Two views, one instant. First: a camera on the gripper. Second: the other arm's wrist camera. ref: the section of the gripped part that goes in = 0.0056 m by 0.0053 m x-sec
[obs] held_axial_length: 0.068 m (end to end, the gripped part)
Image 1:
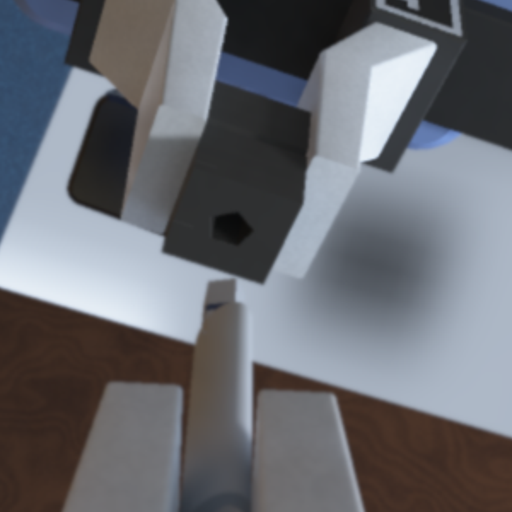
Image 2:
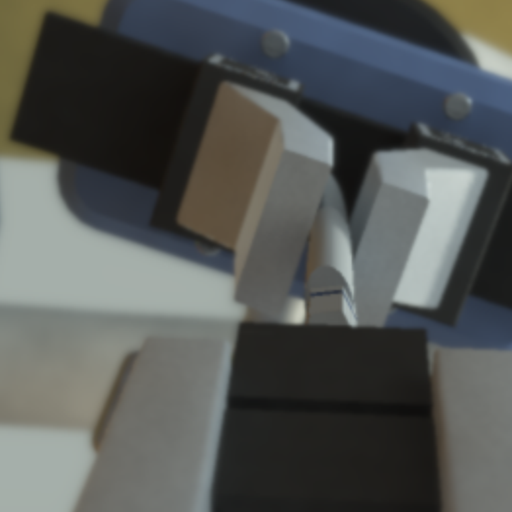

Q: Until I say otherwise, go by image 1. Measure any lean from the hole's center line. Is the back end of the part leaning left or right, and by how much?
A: Right, 3°
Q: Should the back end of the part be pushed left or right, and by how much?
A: Left, 3°
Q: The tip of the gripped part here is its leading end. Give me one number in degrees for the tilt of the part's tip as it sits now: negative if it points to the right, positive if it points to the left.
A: +3°
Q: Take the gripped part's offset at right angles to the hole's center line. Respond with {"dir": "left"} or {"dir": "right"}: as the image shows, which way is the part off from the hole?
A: {"dir": "right"}
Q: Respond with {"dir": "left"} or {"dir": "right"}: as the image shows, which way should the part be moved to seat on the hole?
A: {"dir": "left"}
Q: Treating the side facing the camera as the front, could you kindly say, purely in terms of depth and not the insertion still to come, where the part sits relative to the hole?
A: In front of it
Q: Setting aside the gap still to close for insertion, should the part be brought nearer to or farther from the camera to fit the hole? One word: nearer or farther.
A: farther
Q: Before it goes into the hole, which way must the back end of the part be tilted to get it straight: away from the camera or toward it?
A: The back end must be tilted 15° away from the camera.
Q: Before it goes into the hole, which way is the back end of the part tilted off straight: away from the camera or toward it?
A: The back end is tilted 15° toward the camera.
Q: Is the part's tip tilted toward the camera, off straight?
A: No.
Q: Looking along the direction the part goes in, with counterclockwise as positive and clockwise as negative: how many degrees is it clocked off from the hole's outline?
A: -9°
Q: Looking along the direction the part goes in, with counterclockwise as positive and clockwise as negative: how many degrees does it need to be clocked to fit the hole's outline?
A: 9°
